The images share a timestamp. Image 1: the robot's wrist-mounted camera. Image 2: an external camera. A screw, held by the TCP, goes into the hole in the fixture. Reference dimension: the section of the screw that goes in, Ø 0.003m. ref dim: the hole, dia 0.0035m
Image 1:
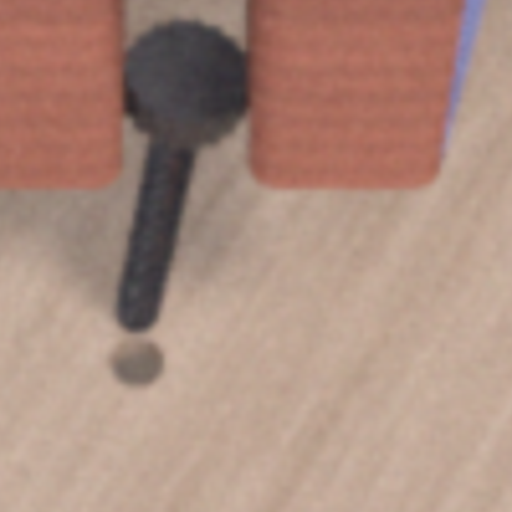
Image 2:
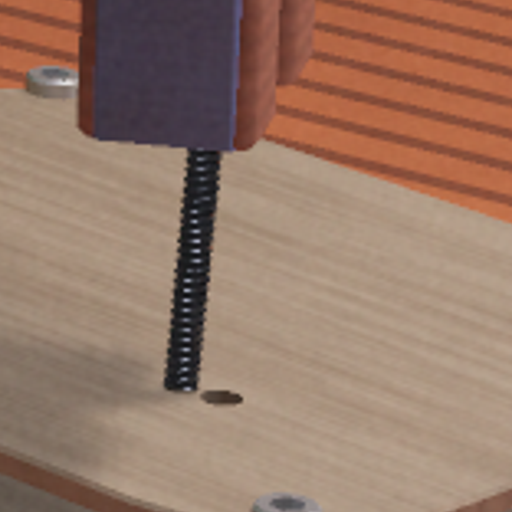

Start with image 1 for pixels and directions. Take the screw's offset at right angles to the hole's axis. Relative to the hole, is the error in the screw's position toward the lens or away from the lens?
Away from the lens
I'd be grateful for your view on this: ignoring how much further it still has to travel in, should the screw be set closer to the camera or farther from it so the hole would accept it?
closer
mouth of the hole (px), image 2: (221, 397)
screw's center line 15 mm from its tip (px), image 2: (199, 203)
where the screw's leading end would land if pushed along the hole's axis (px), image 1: (136, 317)
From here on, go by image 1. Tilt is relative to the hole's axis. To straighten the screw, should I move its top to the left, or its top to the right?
Top to the left
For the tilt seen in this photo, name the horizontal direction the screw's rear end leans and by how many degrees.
Right, 7°
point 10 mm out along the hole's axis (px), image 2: (231, 278)
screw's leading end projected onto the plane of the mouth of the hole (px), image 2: (180, 392)
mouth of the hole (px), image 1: (136, 362)
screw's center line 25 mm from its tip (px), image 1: (184, 91)
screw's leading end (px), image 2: (180, 388)
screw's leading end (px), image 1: (136, 314)
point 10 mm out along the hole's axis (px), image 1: (134, 282)
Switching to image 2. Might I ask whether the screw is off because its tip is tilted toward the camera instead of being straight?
Yes
